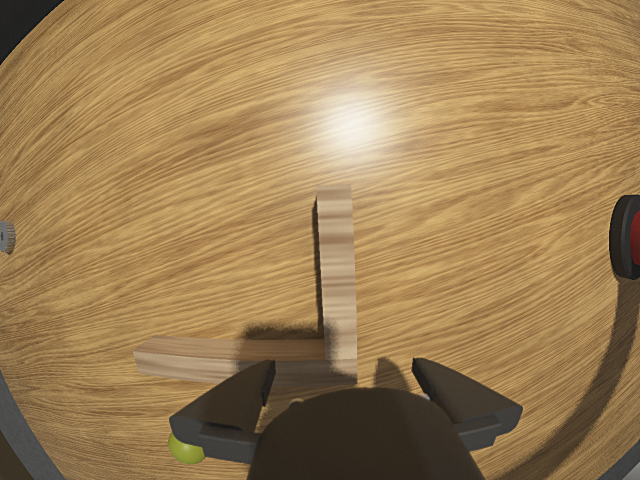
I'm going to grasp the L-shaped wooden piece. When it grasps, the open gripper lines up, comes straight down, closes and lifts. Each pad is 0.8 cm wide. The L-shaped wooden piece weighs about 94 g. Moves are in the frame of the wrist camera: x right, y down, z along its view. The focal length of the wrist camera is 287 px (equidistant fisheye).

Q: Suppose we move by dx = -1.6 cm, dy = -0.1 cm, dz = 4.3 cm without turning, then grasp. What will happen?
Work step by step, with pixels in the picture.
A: Open fingertips: [260, 335] and [367, 336]
Their height above the table: 1.9 cm
Way in: clear.
The fingers overlap it by 1.4 cm from their tips.
Width at the pads: 1.8 cm
Once gripped, the pads press on it head-on.
Weight: about 94 g
Center of mass: [274, 329], 4.1 cm horizontally from the middle of where it's gripped
The pads can hold that.
Answer: It's held firmly, and lifts cleanly.

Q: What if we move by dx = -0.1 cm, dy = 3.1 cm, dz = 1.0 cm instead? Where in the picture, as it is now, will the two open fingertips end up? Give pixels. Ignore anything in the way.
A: [279, 406] and [400, 404]

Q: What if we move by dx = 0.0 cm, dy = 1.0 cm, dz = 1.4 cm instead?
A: [280, 371] and [403, 369]
